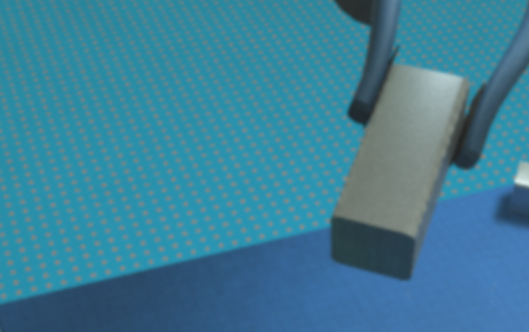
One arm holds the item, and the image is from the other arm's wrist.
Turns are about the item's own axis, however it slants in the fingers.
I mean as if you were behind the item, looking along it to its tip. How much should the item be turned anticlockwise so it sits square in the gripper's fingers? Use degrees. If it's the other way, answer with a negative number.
16.5

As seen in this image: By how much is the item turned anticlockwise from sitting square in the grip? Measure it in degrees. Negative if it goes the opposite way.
16.5

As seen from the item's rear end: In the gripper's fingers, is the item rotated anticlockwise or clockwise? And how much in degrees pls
16.5° clockwise

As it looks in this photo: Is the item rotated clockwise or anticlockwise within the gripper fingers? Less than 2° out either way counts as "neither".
Anticlockwise
